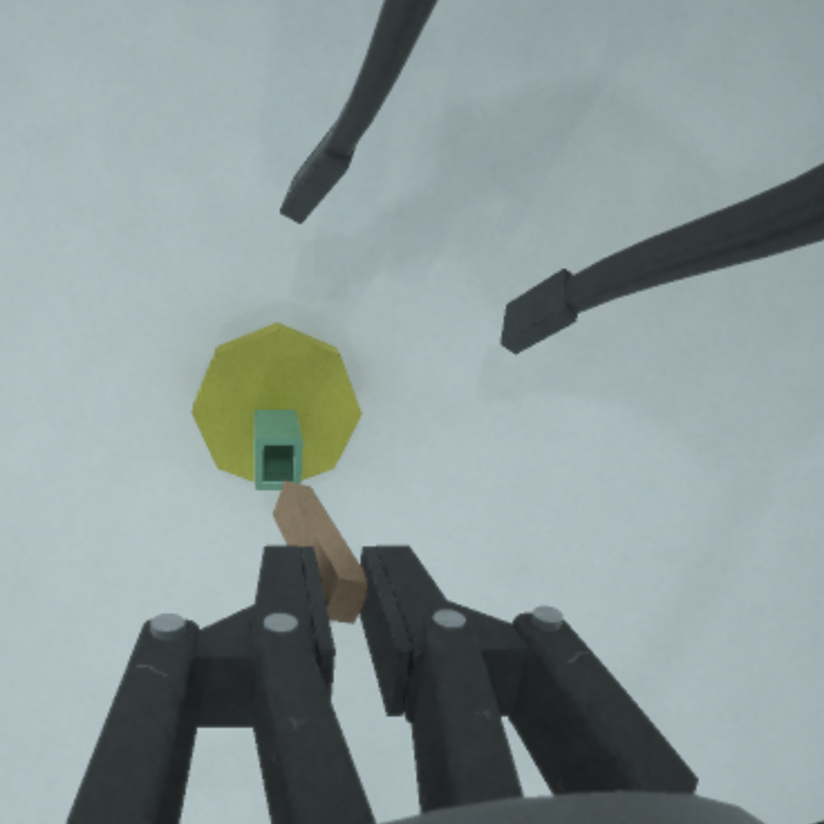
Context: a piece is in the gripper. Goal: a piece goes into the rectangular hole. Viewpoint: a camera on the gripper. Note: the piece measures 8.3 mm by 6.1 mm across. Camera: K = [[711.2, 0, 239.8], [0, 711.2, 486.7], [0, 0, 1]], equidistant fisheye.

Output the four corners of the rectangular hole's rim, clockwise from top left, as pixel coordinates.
(263, 445), (294, 445), (293, 482), (263, 482)

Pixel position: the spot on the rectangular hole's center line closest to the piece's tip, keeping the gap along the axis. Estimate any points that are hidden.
(280, 477)

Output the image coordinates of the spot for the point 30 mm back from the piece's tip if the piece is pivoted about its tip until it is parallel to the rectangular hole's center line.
(302, 577)

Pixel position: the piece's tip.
(291, 500)

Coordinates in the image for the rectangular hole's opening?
(278, 464)

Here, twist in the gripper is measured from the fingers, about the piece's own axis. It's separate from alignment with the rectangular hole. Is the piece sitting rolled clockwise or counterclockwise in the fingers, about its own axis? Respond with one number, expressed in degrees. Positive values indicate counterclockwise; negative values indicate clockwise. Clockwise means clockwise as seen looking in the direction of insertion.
-18

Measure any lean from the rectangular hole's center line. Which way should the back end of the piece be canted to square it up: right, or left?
It should be canted left.

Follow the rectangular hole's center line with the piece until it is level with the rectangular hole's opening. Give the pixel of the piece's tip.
(289, 486)

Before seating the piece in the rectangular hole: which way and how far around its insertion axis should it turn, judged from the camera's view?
counterclockwise 18°

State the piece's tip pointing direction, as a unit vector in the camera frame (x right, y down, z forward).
[-0.17, -0.41, 0.89]

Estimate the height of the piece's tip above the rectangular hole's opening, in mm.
7 mm

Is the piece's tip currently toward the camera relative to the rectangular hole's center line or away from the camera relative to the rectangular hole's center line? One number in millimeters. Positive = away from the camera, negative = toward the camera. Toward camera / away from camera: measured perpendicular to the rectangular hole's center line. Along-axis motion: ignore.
6

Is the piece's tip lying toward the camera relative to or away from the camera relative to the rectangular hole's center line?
away
